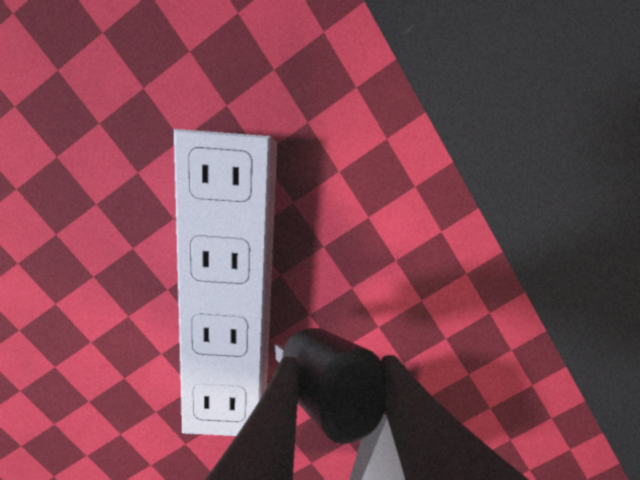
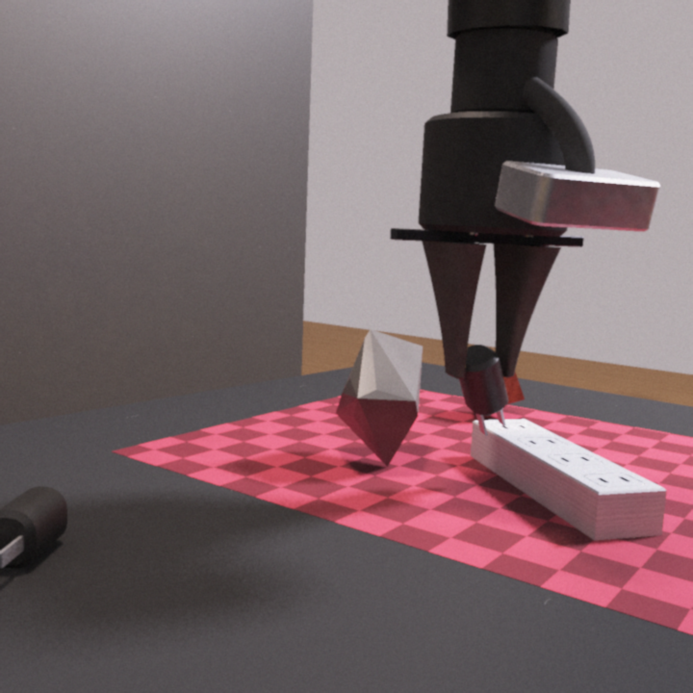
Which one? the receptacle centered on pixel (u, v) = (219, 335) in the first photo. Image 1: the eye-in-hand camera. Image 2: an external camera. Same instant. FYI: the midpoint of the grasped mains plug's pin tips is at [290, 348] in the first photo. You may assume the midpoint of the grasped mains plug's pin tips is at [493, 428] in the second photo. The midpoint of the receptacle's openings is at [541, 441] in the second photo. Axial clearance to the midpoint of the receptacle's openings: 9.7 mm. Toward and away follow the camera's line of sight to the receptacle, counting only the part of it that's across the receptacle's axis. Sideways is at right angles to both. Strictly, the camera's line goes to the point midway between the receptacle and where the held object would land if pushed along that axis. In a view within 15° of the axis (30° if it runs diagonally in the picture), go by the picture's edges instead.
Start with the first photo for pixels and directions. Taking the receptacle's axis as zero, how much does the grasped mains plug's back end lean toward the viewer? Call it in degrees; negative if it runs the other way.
23

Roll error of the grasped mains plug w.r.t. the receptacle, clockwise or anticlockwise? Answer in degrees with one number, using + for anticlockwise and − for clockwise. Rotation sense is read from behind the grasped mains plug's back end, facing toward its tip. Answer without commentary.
5

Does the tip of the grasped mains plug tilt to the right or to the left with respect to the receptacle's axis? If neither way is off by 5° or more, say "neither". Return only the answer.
Left
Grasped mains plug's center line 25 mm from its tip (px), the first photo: [315, 366]
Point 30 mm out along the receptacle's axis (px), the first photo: [195, 376]
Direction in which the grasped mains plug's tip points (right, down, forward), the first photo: [-0.43, 0.05, 0.90]
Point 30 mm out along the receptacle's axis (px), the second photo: [545, 393]
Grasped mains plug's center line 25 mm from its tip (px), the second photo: [485, 395]
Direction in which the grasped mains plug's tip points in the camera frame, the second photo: [0.28, 0.82, 0.49]
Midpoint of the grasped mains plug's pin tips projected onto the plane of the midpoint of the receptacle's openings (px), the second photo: [492, 444]
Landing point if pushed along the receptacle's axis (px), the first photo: [292, 337]
